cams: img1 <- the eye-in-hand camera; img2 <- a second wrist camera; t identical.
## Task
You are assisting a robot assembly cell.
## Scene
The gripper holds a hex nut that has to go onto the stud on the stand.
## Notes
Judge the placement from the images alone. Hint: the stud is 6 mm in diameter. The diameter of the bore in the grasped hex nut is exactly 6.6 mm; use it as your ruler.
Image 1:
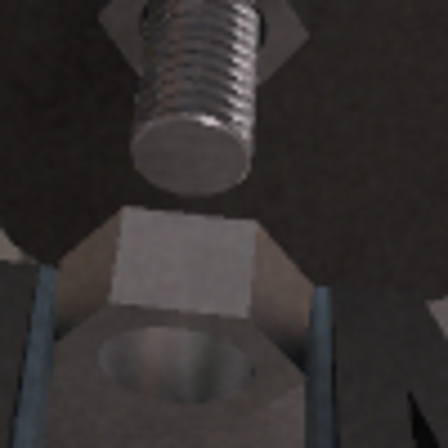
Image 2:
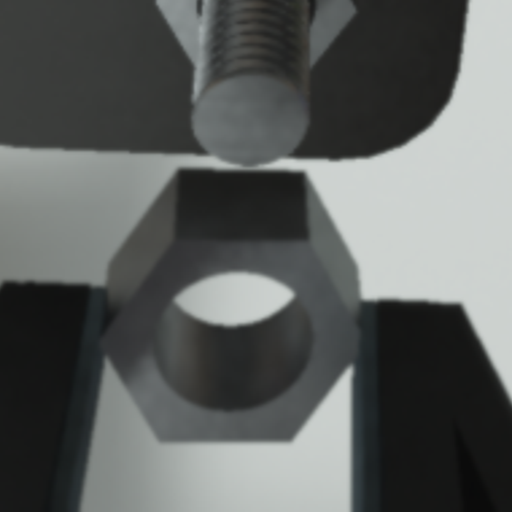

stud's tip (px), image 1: x=190, y=158
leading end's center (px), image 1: x=188, y=269
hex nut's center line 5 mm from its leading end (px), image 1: x=176, y=364
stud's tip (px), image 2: x=250, y=121
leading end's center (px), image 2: x=234, y=260
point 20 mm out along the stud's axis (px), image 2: x=230, y=490
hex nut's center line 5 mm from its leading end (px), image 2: x=233, y=341
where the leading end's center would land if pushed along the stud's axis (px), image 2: x=242, y=140
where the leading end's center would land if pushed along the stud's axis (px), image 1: x=199, y=143
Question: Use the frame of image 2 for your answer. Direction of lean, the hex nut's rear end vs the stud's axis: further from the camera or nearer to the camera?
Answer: nearer
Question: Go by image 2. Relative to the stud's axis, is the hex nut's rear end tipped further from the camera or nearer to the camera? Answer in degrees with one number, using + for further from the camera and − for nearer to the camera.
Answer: -6
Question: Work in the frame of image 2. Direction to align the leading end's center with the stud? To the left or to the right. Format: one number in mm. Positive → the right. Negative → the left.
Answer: 0.4
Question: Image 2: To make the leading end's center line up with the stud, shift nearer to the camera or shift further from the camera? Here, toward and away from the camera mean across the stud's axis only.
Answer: nearer
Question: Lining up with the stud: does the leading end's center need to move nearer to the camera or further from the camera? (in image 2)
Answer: nearer
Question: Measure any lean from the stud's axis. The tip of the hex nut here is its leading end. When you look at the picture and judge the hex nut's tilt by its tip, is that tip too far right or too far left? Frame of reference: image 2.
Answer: The tip is too far left.
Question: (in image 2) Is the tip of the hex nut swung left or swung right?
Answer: It's swung left.
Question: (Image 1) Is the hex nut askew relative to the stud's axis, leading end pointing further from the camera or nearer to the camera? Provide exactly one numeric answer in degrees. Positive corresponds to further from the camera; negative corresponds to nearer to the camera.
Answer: -6
